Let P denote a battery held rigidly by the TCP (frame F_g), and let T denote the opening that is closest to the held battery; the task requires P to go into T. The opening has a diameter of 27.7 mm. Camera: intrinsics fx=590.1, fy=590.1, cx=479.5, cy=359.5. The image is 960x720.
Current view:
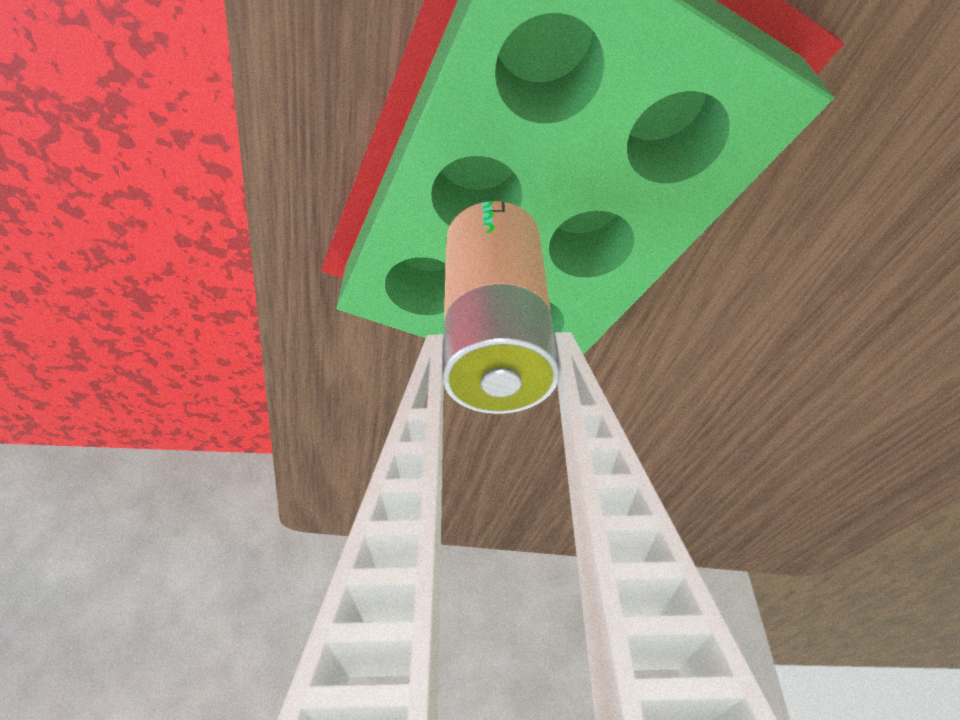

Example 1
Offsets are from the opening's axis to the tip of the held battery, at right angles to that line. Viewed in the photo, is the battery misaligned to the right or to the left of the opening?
Right

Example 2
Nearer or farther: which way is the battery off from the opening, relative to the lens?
Nearer

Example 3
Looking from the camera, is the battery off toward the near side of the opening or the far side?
Near side
